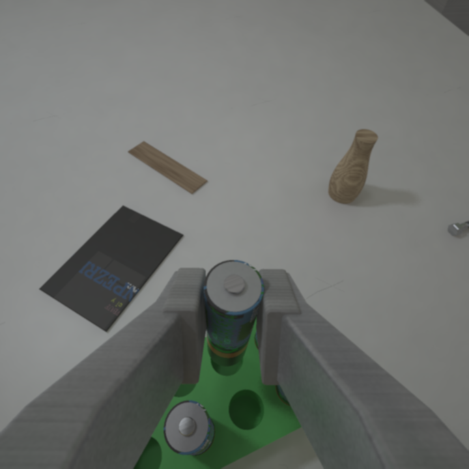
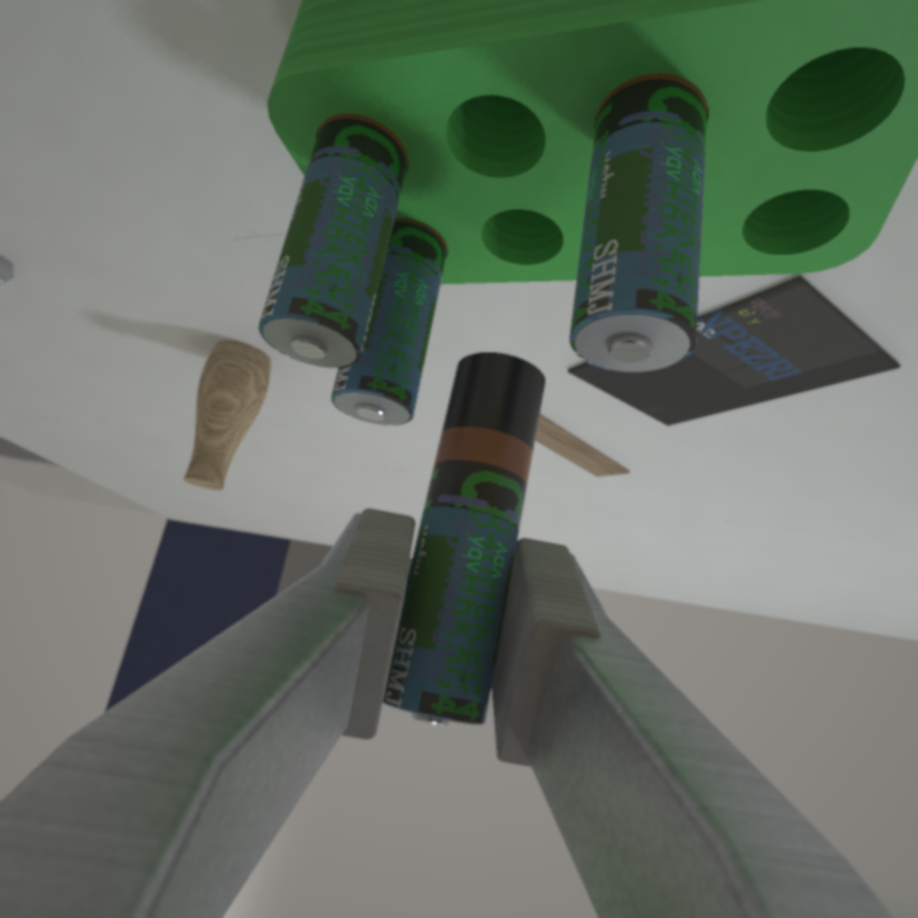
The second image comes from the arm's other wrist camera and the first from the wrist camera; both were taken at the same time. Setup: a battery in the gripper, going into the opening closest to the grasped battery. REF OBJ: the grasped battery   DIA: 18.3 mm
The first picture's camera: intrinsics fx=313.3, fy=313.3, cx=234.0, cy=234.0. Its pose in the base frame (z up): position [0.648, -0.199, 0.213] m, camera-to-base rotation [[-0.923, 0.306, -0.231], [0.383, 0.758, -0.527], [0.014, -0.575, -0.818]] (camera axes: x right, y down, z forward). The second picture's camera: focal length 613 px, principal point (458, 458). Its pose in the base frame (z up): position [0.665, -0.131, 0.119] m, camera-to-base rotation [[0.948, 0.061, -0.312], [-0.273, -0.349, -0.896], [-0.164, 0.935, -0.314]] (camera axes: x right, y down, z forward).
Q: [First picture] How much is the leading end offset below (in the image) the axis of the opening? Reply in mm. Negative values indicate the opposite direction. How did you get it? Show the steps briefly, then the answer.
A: Leading end at (226, 346), opening at (226, 358)
Gap along the axis ≈ 35.7 mm
Pushed straight in, it lands at (227, 364)
Its miss has a component of 5.7 px down in the image
Scale that way ≈ 1.85 px/mm
Offset = 5.7 / 1.85 = 3.1 mm
So: +3.1
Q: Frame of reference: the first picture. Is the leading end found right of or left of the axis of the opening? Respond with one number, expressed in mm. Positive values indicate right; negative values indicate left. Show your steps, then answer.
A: Leading end at (226, 346), opening at (226, 358)
Gap along the axis ≈ 35.7 mm
Pushed straight in, it lands at (227, 364)
Its miss has a component of 0.3 px right
Scale that way ≈ 1.76 px/mm
Offset = 0.3 / 1.76 = 0.2 mm
So: +0.2
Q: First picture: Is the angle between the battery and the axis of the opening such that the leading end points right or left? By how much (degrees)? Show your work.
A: Leading end at (226, 346)
50 mm back along its center line: (231, 304)
If it were straight, that would be at (225, 304)
The difference has a component of 6.0 px right
At about 2.94 px/mm, that's 6.0 / 2.94 = 2.0 mm
Its back end leans asin(2.0 / 50) = 2° that way, so its leading end points left
So: 2 degrees left
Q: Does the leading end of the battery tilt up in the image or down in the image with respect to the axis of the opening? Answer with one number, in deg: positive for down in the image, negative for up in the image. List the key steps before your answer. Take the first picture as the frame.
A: Leading end at (226, 346)
50 mm back along its center line: (231, 304)
If it were straight, that would be at (225, 304)
The difference has a component of 0.4 px down in the image
At about 2.78 px/mm, that's 0.4 / 2.78 = 0.1 mm
Its back end leans asin(0.1 / 50) = 0° that way
So: 0
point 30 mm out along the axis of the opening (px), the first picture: (226, 342)
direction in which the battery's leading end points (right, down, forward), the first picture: [-0.05, 0.57, 0.82]
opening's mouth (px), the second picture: (522, 238)
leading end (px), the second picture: (501, 373)
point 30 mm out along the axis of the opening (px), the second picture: (503, 356)
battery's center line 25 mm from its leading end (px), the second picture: (477, 490)
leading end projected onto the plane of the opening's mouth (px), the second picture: (524, 229)
